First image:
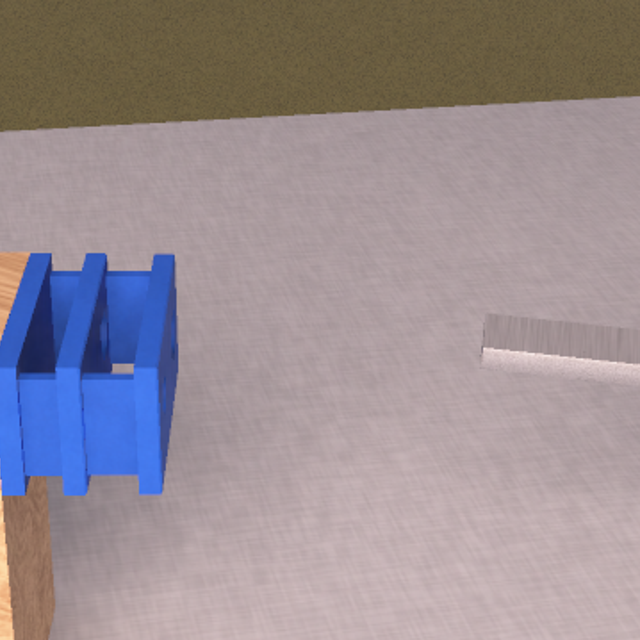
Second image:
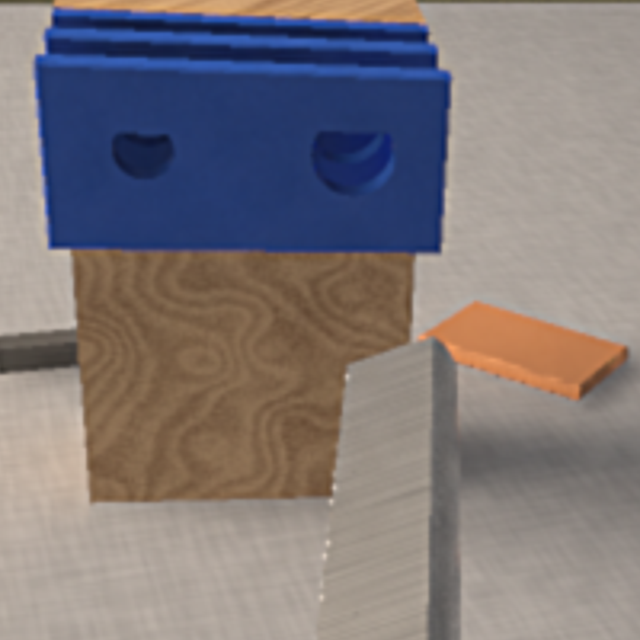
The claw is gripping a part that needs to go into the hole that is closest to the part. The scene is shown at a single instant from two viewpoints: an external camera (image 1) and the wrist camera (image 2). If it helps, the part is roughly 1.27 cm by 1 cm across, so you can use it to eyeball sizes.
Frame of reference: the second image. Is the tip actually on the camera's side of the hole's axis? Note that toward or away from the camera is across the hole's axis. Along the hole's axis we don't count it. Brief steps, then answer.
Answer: The second image: tip at (402, 374), hole at (353, 156)
The first image: tip at (482, 340), hole at (173, 330)
Let g be the gap along the axis, d the offset away from the second image's camera, and s the offset to the right in the second image
s ≈ -0.5 mm
In the second image it looks 25.1 mm out along the axis: 0.33 g + 0.94 d = 25.1
In the first image it looks 69.4 mm out along the axis: 1.0 g + 0.04 d + 0.05 s = 69.4
Solving: g = 69.3 mm, d = 2.4 mm
Answer: No

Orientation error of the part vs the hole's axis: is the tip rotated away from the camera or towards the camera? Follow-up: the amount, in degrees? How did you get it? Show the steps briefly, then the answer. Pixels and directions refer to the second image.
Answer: If it were straight, the part would be seen about 28° from end-on
It's seen about 30° from end-on
Its back end leans 30 - 28 = 2° away from the camera, so its tip points towards the camera
Answer: 2 degrees towards

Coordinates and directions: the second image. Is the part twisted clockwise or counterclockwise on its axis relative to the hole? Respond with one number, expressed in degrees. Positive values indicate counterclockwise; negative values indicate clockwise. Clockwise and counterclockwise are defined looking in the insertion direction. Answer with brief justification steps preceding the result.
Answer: Across its tip, its midline runs from (351, 392) to (453, 357)
Matched to the hole, that would run from (347, 371) to (457, 377)
So it's rolled about 25° counterclockwise
Answer: 25

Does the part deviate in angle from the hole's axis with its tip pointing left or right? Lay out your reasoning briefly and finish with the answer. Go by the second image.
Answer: Tip at (402, 374)
30 mm back along its center line: (394, 529)
If it were straight, that would be at (436, 514)
The difference has a component of 44.0 px left
At about 10.3 px/mm, that's 44.0 / 10.3 = 4.3 mm
Its back end leans asin(4.3 / 30) = 8° that way, so its tip points right
Answer: Right
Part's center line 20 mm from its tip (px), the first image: (570, 350)
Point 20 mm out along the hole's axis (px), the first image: (262, 331)
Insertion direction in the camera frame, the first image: [-1.00, 0.00, -0.06]
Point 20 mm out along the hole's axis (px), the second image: (365, 202)
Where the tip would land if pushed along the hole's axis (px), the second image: (353, 170)
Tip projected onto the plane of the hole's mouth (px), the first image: (173, 340)

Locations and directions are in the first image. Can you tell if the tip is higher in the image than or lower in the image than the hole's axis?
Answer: Lower

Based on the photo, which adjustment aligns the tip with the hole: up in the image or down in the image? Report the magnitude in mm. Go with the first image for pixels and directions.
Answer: 2.1 mm up
